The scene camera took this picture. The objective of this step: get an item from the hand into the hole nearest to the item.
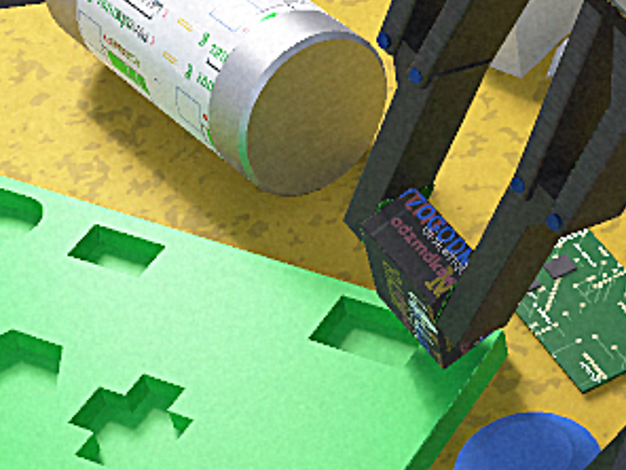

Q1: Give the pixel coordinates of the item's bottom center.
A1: x=435, y=313

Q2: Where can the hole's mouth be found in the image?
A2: x=371, y=331

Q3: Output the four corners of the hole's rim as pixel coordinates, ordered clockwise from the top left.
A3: x=342, y=294, x=435, y=323, x=401, y=369, x=307, y=339

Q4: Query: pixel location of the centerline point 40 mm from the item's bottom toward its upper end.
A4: x=425, y=257

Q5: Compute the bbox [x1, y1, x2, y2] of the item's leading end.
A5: [377, 258, 494, 370]

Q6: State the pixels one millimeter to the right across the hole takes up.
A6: 3.1

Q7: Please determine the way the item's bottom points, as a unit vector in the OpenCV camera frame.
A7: [0.02, 0.39, 0.92]

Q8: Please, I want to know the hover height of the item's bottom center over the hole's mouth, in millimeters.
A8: 6.9 mm

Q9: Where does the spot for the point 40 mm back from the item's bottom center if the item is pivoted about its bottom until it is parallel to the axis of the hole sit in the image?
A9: x=416, y=221

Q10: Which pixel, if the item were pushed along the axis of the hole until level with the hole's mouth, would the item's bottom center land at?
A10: x=438, y=328

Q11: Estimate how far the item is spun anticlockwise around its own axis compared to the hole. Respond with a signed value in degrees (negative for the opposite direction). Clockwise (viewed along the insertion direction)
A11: -24.1

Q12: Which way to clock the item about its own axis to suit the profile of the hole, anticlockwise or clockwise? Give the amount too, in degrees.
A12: anticlockwise, 24.1°

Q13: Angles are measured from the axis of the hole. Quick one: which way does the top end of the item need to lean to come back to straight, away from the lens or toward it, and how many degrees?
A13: Away from the lens, 20.3°

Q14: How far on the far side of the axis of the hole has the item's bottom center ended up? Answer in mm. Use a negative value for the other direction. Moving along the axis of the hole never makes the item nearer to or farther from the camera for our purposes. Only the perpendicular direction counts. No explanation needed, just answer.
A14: -5.3

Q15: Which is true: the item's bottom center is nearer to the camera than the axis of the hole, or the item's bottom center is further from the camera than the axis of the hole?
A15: nearer

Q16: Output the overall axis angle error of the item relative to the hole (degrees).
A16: 20.3°
